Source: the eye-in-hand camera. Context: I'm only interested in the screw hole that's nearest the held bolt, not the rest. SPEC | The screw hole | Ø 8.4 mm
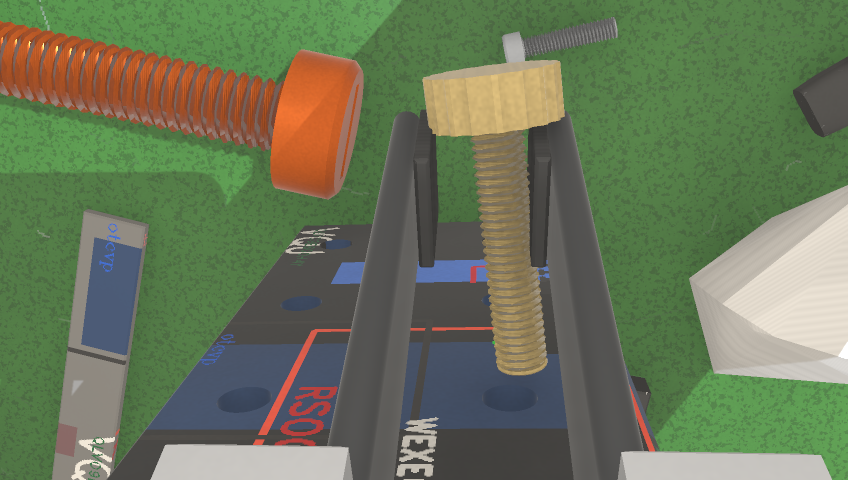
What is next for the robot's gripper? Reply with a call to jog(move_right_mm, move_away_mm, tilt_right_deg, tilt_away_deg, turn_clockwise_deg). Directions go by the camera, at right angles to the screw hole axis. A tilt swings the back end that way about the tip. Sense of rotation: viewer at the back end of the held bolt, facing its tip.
jog(-2.0, -4.1, 5, 0, 0)
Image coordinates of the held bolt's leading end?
[522, 365]
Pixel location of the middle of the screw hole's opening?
[509, 397]
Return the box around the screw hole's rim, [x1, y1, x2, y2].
[482, 385, 537, 411]
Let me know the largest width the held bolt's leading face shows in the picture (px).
50 px
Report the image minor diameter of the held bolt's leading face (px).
21 px
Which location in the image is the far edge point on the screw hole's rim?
[509, 384]
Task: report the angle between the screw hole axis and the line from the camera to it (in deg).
62°
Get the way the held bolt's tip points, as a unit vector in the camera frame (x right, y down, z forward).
[0.13, 0.96, 0.26]
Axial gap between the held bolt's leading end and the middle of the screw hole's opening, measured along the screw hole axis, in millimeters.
3.4 mm
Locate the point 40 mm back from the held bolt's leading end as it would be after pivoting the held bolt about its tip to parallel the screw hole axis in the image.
[519, 103]
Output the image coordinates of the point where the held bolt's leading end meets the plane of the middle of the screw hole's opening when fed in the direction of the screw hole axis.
[522, 385]
